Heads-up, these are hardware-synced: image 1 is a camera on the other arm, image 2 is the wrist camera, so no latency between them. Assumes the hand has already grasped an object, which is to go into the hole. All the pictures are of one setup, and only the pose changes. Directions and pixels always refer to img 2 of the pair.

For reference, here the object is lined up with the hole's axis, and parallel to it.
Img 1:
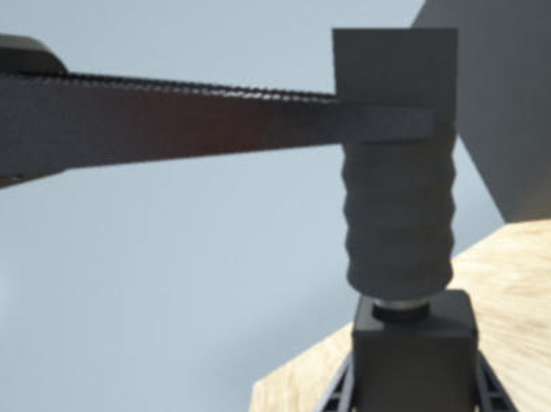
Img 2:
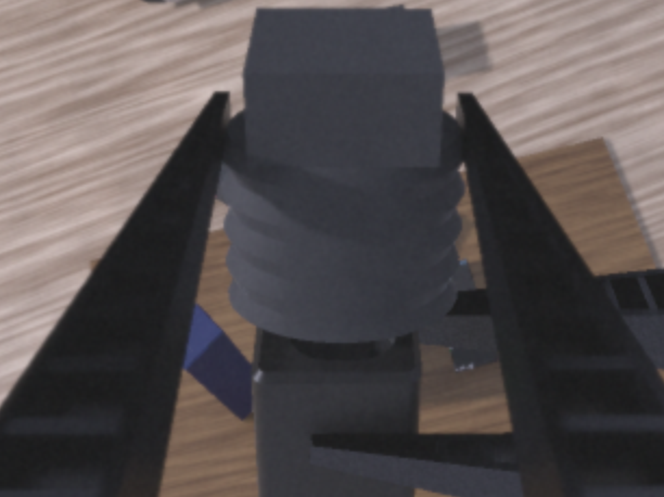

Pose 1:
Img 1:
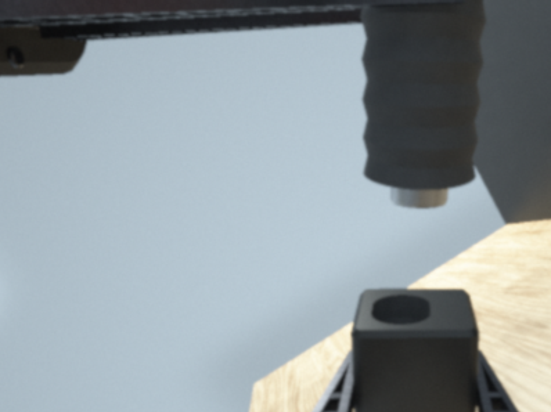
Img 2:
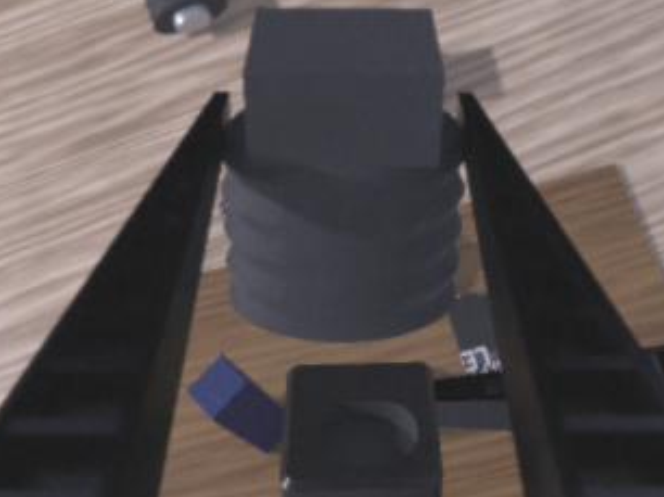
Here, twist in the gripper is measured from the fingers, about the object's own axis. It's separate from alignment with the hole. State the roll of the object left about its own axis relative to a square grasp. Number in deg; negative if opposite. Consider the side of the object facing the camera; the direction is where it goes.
0
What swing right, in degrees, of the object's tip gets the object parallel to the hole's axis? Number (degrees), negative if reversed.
2
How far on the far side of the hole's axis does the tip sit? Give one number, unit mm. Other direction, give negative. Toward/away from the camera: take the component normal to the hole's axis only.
5
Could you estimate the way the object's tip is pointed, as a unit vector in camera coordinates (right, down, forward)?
[-0.01, 0.89, 0.45]

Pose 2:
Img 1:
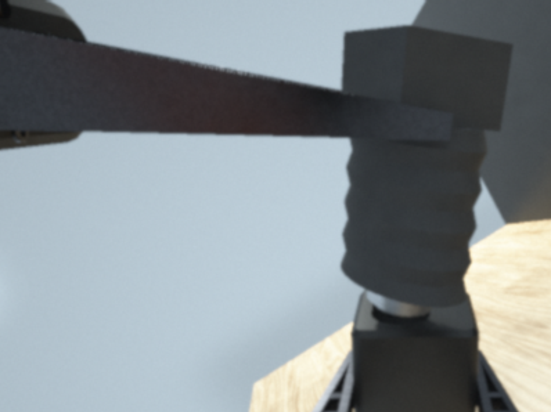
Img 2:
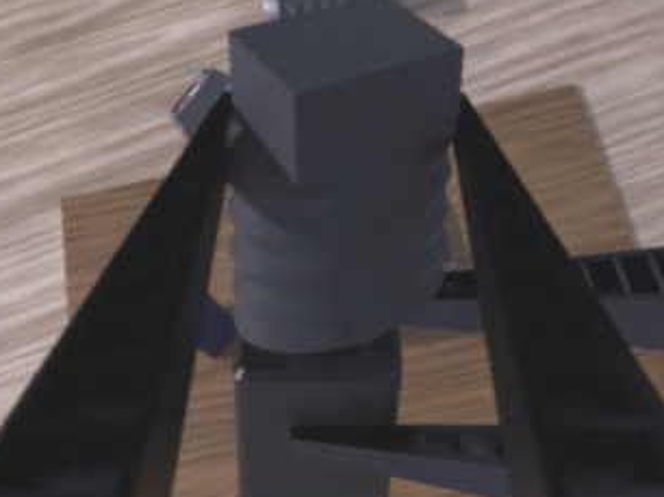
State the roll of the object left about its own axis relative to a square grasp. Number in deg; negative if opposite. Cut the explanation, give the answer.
-30
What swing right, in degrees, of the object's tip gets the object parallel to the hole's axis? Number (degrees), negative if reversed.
-2
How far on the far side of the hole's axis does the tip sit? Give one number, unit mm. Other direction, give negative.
0
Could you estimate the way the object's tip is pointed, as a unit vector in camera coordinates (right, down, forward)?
[-0.01, 0.89, 0.45]

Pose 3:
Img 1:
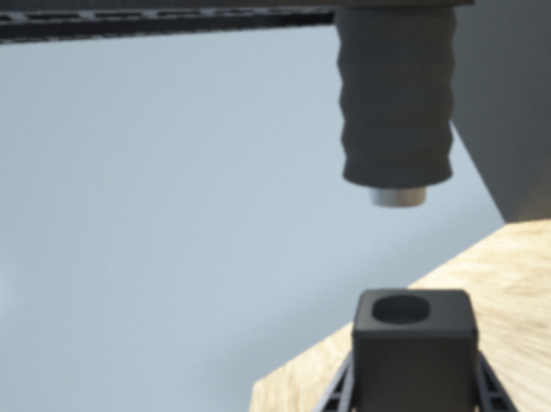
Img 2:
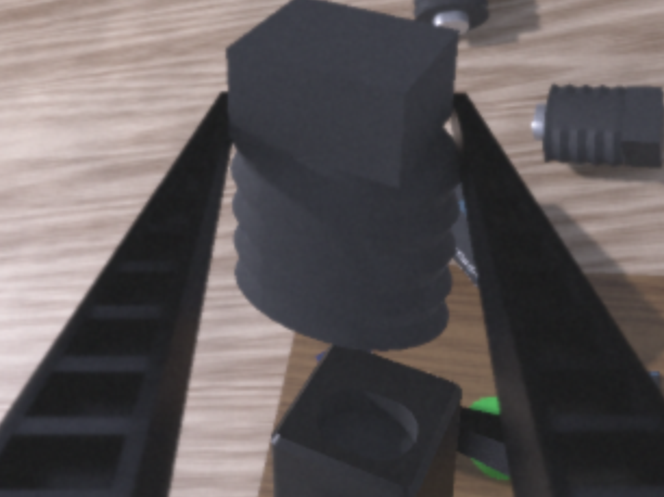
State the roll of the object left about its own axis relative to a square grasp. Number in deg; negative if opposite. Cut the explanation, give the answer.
26
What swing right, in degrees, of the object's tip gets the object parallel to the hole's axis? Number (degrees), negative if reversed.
1
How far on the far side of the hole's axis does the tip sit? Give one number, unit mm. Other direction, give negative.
2
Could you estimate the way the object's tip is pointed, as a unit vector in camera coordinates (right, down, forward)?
[-0.03, 0.89, 0.46]

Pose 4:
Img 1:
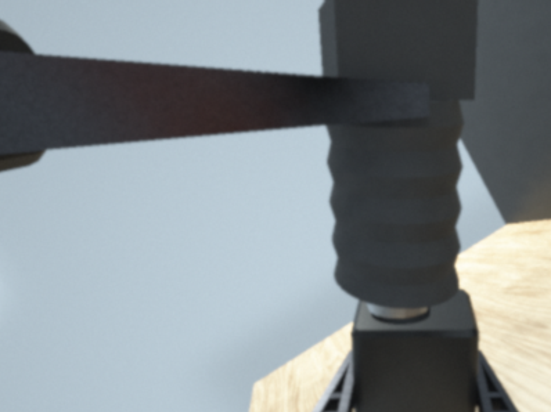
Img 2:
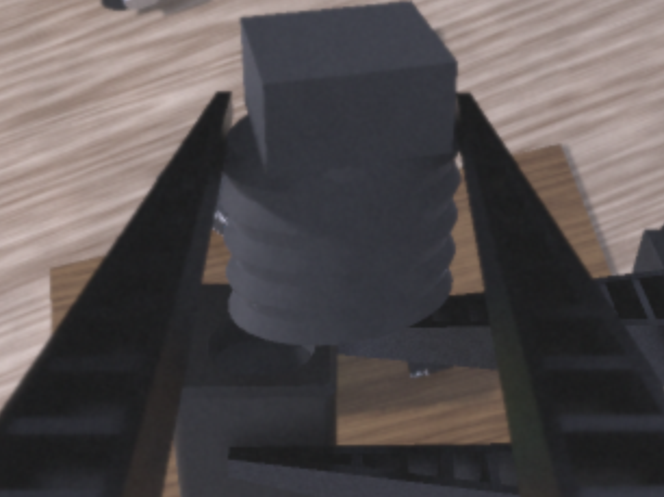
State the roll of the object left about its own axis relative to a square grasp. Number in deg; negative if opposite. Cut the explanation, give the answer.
-14
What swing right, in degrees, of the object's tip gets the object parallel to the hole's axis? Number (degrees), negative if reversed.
0
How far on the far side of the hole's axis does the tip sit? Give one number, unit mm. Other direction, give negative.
-2
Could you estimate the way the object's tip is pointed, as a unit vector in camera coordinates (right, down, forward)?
[-0.01, 0.89, 0.45]

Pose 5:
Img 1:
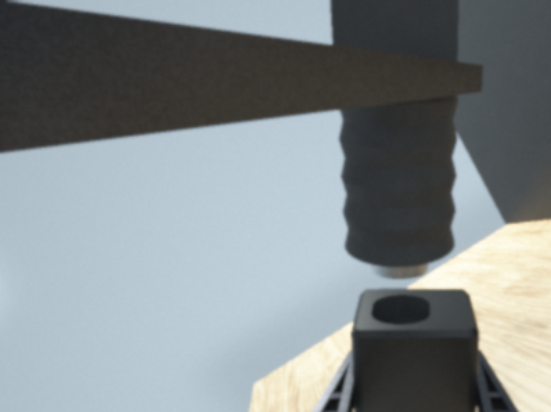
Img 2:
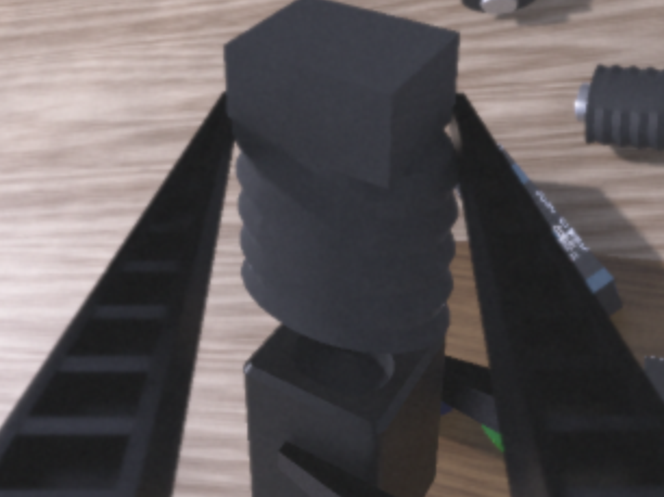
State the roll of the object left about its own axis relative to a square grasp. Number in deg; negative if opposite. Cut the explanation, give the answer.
31
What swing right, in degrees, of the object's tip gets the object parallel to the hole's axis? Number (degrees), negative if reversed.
0
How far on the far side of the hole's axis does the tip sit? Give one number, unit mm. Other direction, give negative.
0
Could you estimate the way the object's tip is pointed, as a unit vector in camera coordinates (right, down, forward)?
[-0.01, 0.89, 0.45]
